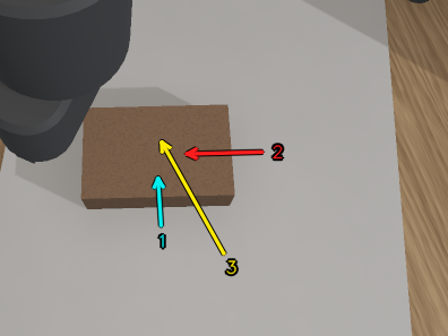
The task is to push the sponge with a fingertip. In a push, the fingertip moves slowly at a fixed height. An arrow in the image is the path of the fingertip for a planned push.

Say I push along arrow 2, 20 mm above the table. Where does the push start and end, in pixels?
From [262, 152] to [187, 153]

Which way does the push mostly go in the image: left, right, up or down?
left

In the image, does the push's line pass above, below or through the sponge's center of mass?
Through it

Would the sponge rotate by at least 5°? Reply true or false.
false
